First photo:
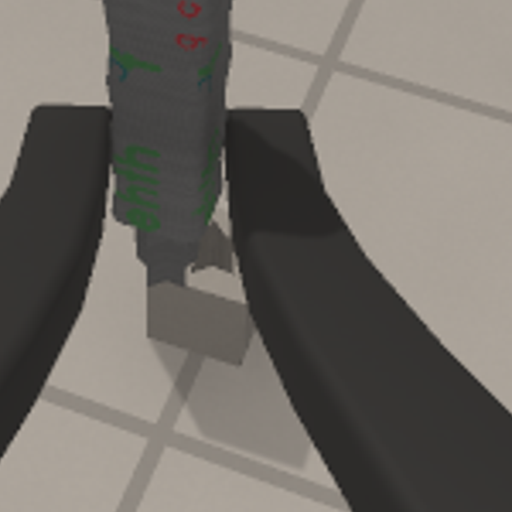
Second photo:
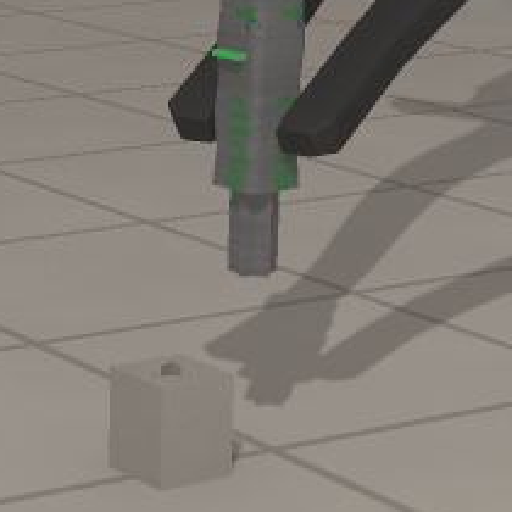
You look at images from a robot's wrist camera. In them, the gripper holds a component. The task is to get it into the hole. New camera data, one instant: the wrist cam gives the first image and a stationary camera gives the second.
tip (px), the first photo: (167, 266)
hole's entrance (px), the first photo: (213, 249)
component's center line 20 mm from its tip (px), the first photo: (168, 129)
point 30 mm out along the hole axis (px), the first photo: (225, 51)
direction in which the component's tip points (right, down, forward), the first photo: [-0.02, 0.61, 0.79]
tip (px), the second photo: (252, 272)
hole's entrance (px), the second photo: (171, 370)
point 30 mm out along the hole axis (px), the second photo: (177, 120)
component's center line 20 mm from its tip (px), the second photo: (258, 106)
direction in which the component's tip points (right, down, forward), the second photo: [0.01, 0.95, 0.32]
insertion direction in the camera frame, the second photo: [0.01, 0.95, 0.32]
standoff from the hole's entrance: 10.8 mm
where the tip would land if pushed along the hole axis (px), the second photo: (249, 359)
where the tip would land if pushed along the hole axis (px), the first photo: (166, 327)
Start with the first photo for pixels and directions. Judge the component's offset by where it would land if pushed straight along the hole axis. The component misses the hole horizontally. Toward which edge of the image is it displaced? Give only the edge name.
left
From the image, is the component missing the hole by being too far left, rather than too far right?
Yes
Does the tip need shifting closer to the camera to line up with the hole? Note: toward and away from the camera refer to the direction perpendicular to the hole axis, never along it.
no
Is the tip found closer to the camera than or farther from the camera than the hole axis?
closer
